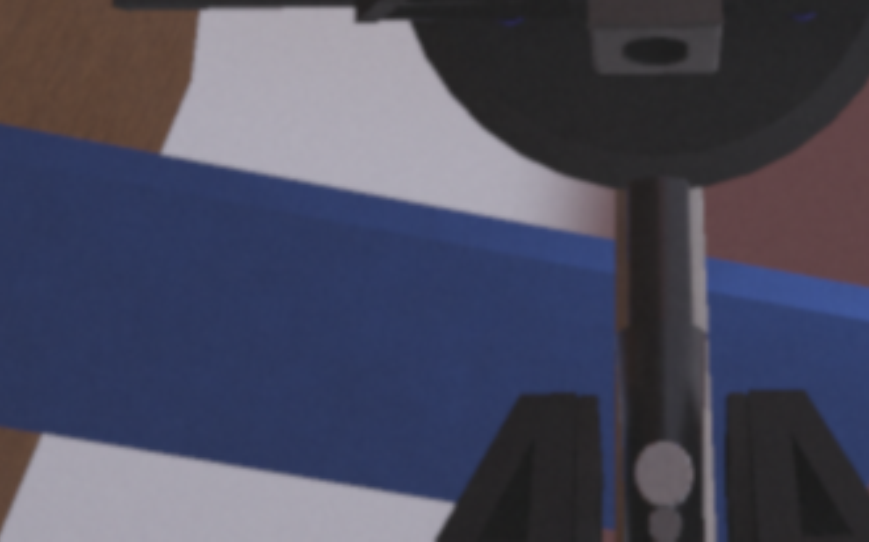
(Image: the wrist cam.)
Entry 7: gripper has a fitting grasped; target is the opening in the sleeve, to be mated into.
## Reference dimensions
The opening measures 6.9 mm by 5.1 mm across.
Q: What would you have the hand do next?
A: It's lined up and straight, so push it straight in.
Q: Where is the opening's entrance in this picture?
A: (656, 51)
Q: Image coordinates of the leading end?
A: (658, 186)
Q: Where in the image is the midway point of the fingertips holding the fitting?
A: (662, 432)
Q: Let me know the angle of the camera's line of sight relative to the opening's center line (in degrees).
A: 72 degrees
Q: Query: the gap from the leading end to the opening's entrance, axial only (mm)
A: 10.4 mm
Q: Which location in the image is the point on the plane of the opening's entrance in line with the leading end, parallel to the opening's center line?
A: (656, 51)
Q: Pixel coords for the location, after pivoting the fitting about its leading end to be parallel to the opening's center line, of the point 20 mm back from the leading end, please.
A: (663, 482)
